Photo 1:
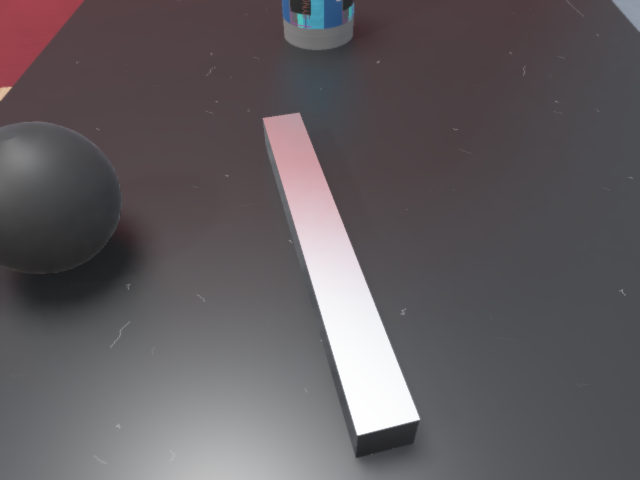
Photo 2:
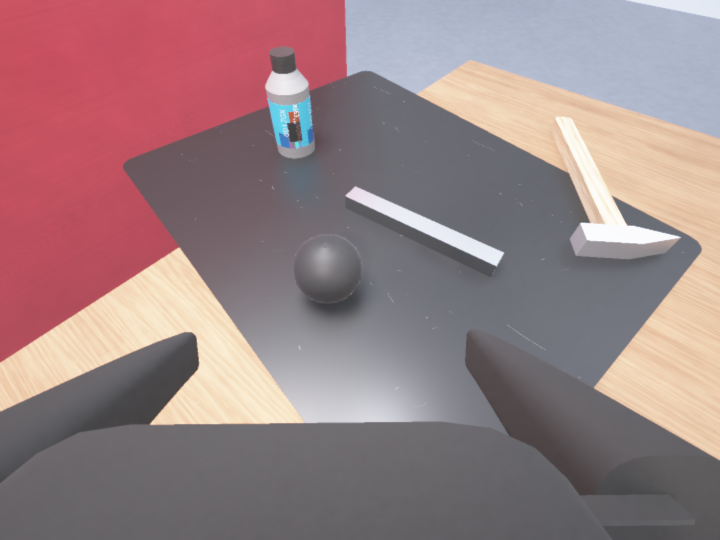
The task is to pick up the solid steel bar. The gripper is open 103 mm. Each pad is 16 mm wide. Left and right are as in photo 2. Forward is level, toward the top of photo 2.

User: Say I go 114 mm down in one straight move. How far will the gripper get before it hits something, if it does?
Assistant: All the way
